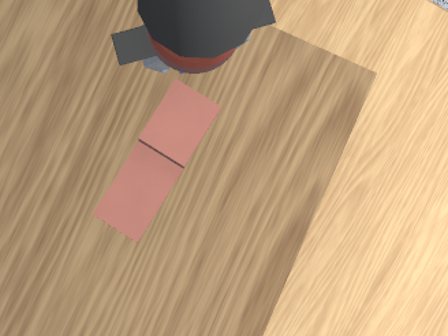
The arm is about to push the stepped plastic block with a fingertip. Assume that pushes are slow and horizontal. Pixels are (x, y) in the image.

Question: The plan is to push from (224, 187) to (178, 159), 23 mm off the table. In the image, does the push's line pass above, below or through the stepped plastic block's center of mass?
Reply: Through it

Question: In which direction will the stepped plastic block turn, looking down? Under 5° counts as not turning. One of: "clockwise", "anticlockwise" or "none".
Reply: none
